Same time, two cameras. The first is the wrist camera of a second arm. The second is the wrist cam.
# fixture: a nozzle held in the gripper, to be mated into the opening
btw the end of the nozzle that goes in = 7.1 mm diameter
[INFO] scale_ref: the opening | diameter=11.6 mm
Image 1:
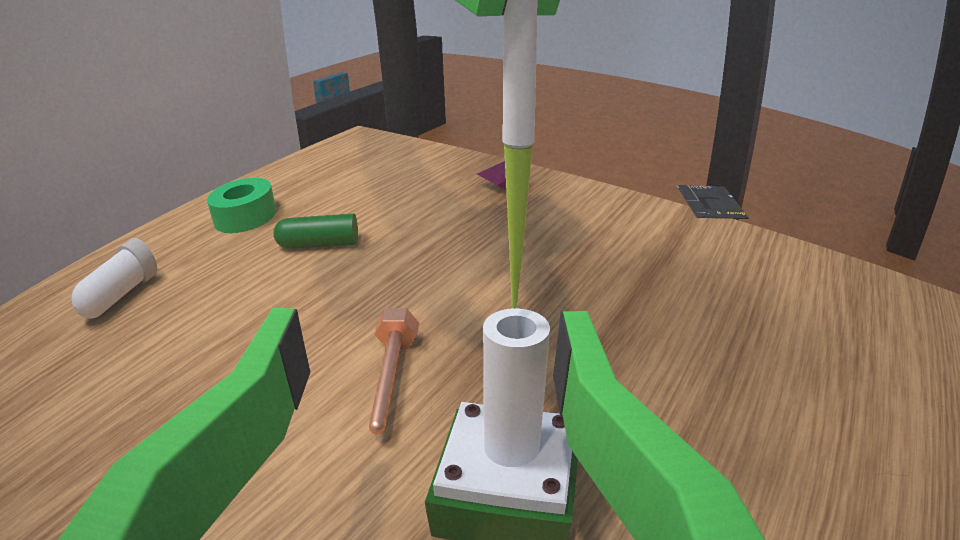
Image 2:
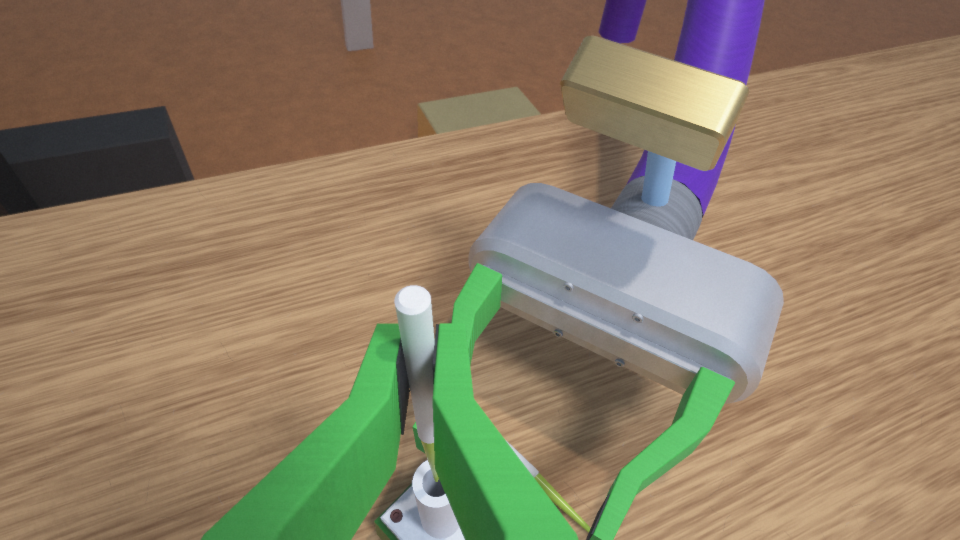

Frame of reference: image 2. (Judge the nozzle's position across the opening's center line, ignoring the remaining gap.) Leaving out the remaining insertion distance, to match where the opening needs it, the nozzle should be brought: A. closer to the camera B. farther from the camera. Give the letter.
B

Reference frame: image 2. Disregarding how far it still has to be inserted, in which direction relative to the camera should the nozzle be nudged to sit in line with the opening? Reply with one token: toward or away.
away

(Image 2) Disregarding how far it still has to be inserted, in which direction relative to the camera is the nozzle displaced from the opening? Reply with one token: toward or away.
toward
